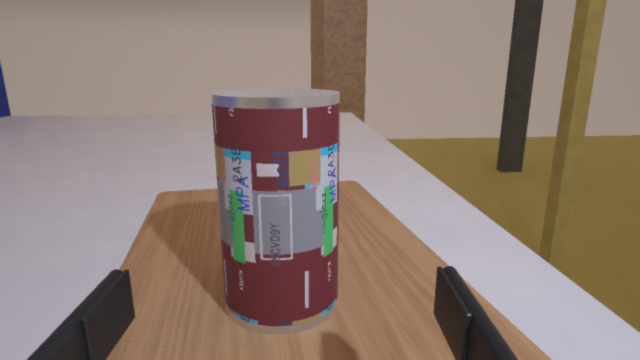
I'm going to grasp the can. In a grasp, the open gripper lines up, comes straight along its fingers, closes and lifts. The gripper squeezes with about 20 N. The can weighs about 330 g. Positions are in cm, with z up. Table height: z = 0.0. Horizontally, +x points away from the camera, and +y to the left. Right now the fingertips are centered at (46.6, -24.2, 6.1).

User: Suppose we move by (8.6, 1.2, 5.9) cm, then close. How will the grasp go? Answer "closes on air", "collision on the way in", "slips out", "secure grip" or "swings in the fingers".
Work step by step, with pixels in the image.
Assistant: Open fingertips: (166, 97) and (374, 97)
Their height above the table: 12.0 cm
Way in: clear.
The fingers overlap it by 2.4 cm from their tips.
Width at the pads: 6.2 cm
Once gripped, the pads press on it about 15° from head-on.
Weight: about 330 g
Center of mass: (279, 203)
The pads can hold that.
Answer: secure grip

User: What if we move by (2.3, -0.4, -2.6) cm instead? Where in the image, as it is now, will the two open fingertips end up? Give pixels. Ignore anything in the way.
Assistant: (174, 320) and (426, 317)
